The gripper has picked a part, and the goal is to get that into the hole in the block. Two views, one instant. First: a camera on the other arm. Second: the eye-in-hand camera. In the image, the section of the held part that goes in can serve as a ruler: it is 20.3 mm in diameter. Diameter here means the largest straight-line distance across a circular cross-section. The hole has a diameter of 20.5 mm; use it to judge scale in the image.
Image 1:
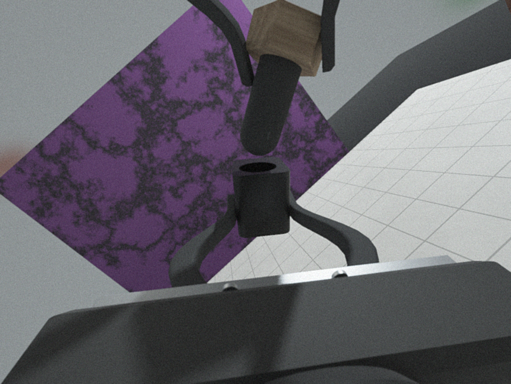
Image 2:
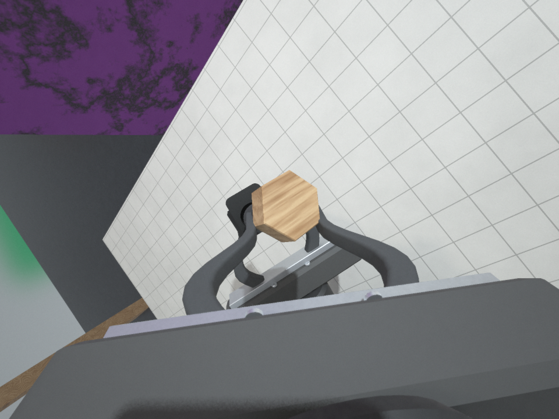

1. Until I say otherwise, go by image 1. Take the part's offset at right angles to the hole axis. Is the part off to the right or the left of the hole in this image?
The left
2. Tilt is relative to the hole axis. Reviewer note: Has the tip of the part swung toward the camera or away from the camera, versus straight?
The tip has swung 4° toward the camera.
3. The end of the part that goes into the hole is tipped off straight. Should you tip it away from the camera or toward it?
away
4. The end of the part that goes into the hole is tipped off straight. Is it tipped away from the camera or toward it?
toward
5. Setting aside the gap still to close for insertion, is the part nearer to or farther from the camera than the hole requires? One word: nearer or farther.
nearer
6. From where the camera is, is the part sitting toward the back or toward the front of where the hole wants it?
front
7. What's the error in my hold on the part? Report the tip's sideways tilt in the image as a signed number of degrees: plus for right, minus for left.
-20°
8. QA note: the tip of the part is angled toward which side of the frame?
Left
